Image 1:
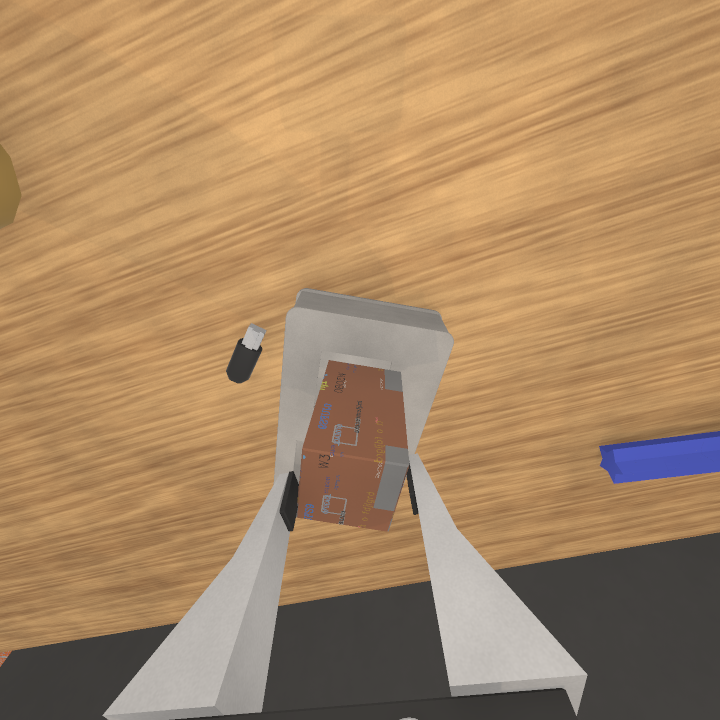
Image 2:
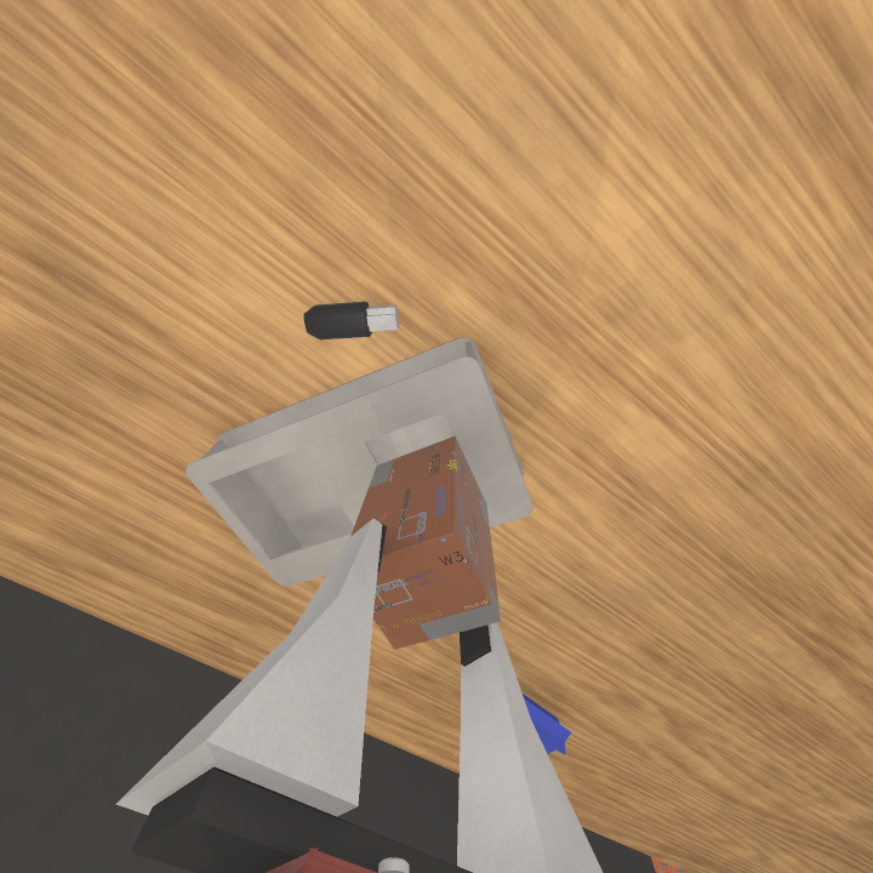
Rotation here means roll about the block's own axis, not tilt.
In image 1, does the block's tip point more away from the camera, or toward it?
away
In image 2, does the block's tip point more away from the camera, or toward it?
away
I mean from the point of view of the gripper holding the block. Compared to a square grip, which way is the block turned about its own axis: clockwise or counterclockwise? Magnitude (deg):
clockwise, 20°
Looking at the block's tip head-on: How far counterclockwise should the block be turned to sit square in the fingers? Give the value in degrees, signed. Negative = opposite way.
-20
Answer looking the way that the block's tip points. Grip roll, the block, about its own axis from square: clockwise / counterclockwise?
clockwise
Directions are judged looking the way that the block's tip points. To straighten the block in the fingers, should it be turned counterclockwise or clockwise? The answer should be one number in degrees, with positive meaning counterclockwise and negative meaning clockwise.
+20
